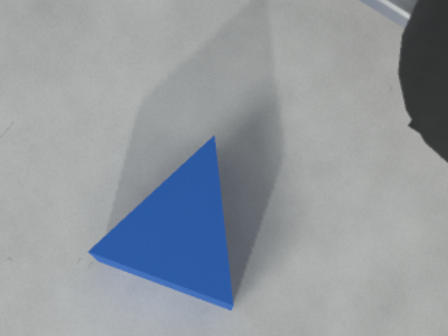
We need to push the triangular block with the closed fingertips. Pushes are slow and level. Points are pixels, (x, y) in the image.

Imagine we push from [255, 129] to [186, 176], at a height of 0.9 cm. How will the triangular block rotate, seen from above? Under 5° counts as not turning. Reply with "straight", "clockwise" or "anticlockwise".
anticlockwise
